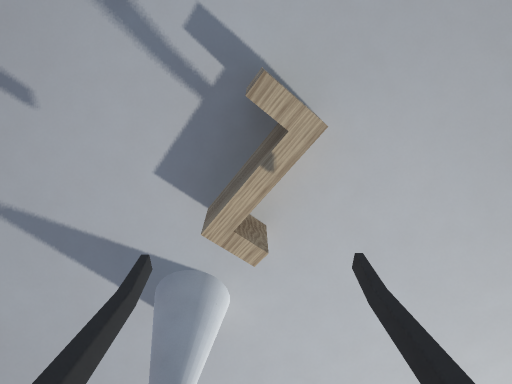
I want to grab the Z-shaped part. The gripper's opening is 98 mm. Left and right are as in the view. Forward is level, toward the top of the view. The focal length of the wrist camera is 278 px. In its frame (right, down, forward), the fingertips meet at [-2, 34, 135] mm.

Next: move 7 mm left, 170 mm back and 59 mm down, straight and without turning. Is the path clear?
No.

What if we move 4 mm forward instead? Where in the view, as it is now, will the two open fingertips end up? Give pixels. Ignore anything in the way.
[150, 256] and [354, 255]

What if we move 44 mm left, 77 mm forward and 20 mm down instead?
[30, 89] and [264, 89]

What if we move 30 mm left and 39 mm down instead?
[121, 219] and [282, 218]

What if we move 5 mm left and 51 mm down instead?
[168, 208] and [319, 207]
